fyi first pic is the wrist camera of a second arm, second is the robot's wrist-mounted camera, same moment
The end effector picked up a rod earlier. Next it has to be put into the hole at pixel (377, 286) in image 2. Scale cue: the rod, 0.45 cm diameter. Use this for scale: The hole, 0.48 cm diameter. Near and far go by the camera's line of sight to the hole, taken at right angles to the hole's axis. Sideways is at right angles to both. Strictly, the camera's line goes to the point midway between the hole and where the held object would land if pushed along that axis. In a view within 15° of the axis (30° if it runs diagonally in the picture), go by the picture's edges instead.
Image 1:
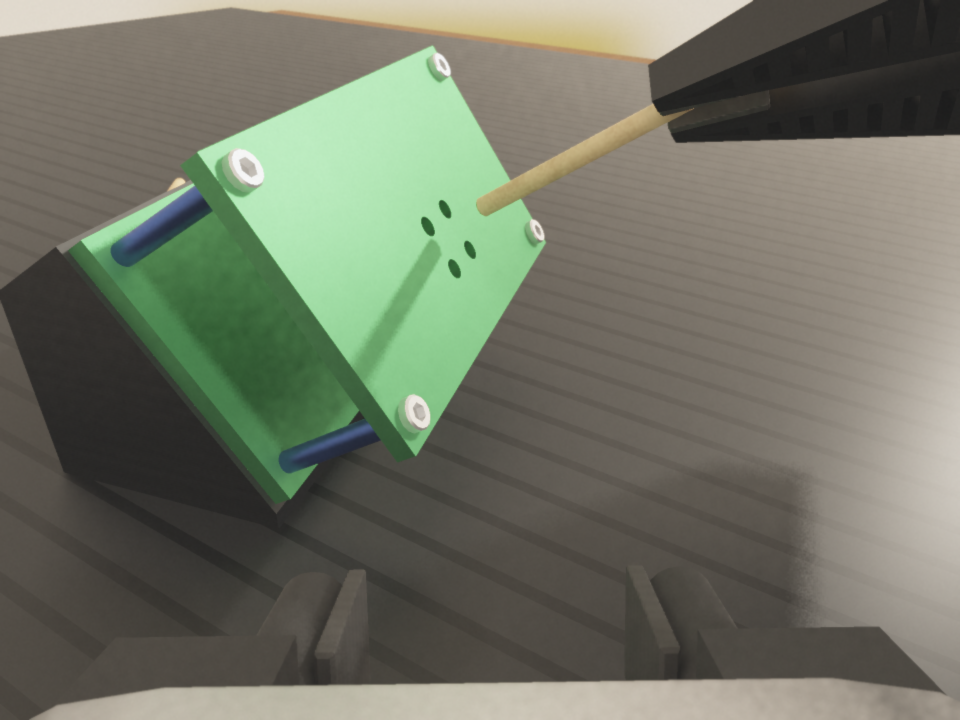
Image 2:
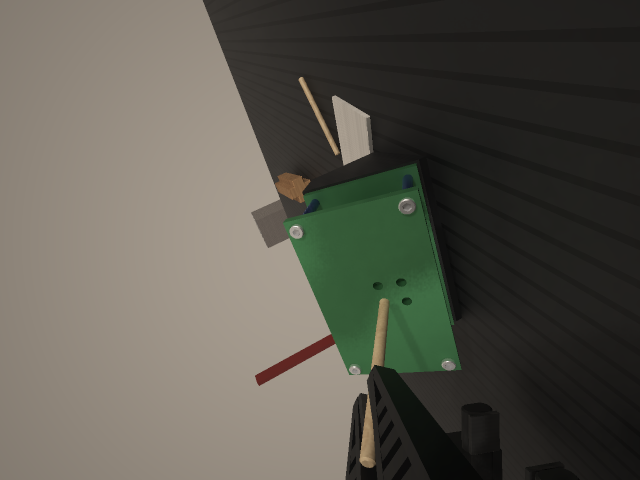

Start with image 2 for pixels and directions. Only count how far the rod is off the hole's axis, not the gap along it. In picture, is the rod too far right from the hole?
Yes

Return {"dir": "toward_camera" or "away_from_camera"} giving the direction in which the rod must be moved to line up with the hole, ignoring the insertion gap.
{"dir": "toward_camera"}

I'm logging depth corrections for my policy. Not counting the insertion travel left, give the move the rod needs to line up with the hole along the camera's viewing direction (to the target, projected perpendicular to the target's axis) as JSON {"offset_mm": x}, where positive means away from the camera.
{"offset_mm": -1}

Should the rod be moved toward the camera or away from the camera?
toward the camera
